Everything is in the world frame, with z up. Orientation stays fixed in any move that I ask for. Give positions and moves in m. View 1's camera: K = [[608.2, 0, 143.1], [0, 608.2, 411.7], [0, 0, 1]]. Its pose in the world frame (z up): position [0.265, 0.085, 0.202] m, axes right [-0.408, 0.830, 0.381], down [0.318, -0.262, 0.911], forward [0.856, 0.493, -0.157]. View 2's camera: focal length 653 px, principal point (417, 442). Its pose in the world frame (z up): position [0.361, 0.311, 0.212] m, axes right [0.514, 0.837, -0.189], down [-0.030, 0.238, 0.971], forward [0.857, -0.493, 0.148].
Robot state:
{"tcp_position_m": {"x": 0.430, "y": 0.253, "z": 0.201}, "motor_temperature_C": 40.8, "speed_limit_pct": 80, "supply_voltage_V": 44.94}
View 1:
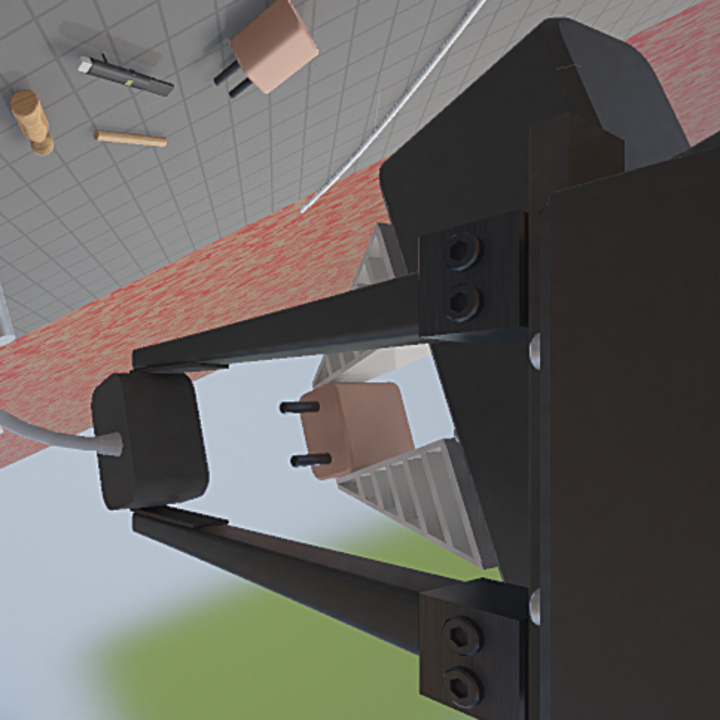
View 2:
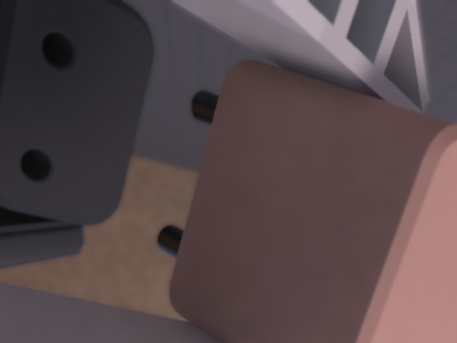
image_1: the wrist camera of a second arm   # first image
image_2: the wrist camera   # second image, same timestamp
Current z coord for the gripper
0.201
